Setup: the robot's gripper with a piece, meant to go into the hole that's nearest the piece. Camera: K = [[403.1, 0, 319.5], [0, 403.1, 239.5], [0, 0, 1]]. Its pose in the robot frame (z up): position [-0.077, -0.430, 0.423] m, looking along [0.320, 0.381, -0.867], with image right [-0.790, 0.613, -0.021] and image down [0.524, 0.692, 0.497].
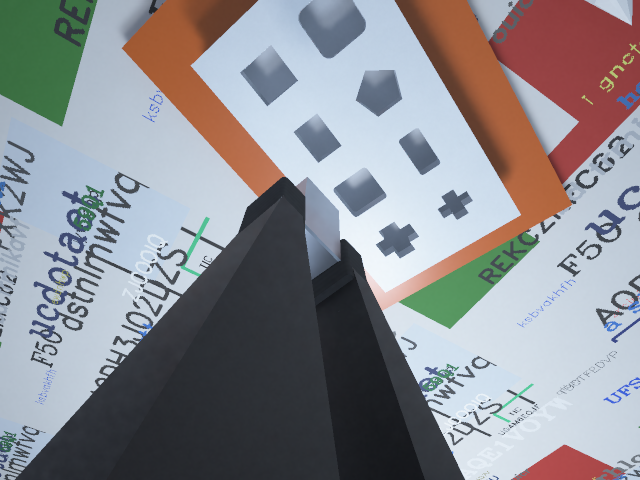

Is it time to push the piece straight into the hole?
Not yet. Twist the piece 2.9° clockwise, as seen from its back end. Then slide it straight in.

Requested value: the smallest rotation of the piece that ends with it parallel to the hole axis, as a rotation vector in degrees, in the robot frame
[0, 0, 0]

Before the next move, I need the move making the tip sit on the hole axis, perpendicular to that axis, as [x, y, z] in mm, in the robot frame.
[0.0, 0.2, 0.0]
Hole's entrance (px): (317, 138)
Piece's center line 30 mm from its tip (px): (307, 244)
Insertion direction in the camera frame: [0.02, -0.50, 0.87]
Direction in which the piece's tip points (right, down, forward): [0.02, -0.50, 0.87]
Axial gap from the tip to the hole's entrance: 83.1 mm
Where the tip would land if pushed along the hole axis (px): (317, 138)
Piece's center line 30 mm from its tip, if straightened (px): (307, 244)
